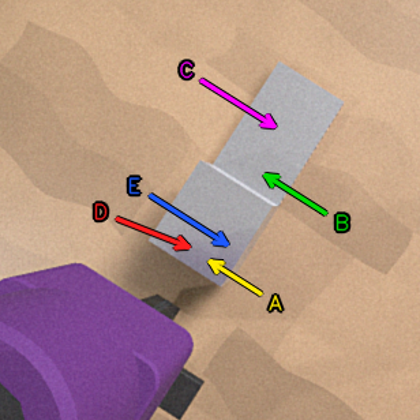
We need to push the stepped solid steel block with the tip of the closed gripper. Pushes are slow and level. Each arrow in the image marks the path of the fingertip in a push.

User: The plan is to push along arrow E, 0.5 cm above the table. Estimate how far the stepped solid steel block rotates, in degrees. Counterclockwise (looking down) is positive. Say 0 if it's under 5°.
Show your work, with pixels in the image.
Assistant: The push goes from (150, 195) to (226, 243).
In the image, it goes mostly right.
The center of mass is at (233, 200).
The push's line passes below the center of mass.
Pushing right, below the center of mass, turns it counterclockwise.
Answer: 31
